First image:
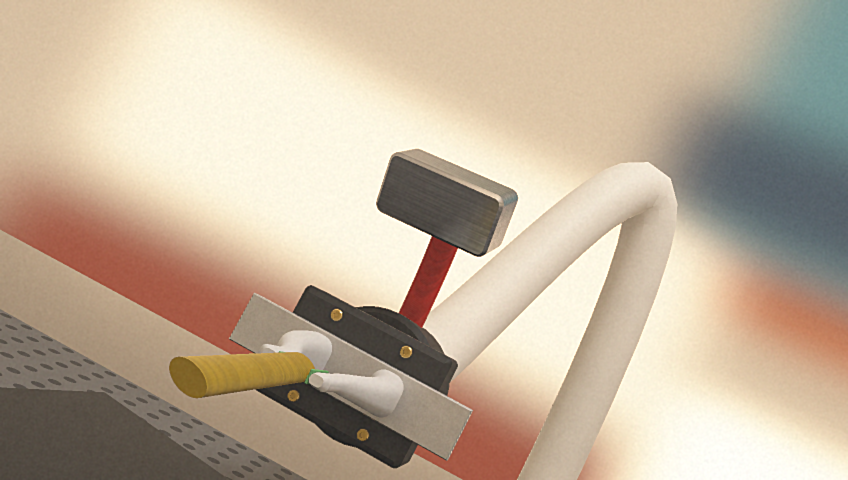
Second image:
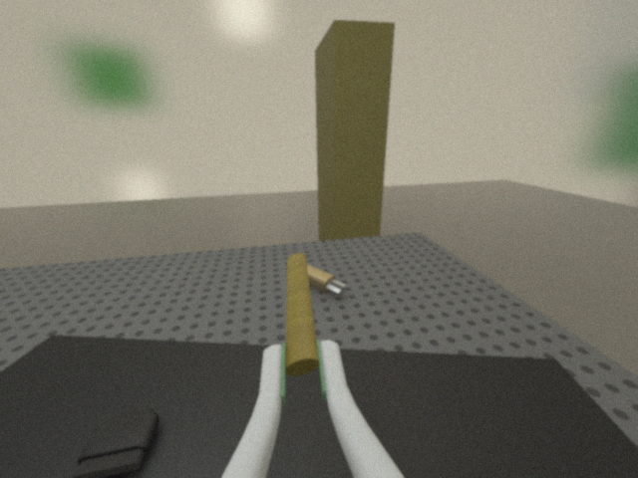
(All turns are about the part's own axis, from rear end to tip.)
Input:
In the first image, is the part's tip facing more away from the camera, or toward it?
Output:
toward

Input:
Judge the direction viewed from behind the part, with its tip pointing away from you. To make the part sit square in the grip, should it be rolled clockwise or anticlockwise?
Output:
clockwise
